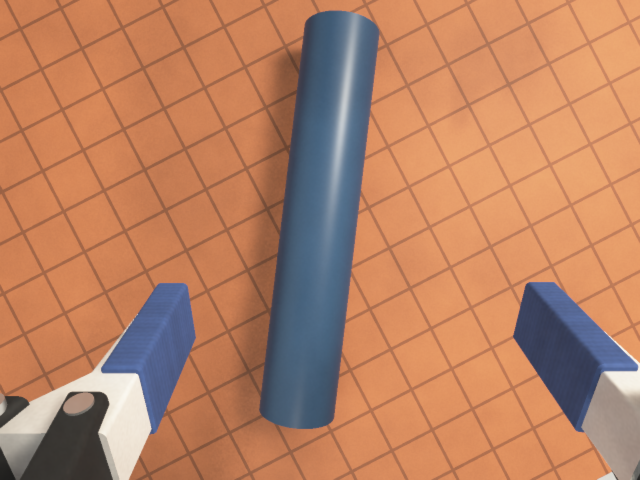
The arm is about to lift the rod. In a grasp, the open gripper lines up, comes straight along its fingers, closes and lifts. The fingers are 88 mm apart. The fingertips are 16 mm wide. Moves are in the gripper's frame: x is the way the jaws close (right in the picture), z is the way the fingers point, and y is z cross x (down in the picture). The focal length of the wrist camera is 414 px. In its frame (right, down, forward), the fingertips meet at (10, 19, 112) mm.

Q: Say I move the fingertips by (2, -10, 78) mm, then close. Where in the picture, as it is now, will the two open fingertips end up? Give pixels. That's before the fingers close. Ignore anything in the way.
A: (244, 186) and (448, 186)

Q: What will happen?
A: It's held firmly, and lifts cleanly.

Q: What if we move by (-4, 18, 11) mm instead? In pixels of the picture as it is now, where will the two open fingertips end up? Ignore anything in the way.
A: (197, 338) and (478, 337)

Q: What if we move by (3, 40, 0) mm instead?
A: (218, 418) and (502, 417)

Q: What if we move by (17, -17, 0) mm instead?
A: (252, 254) and (600, 253)

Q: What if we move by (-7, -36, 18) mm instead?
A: (168, 164) and (492, 164)

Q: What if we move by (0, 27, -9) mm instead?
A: (195, 413) and (513, 412)
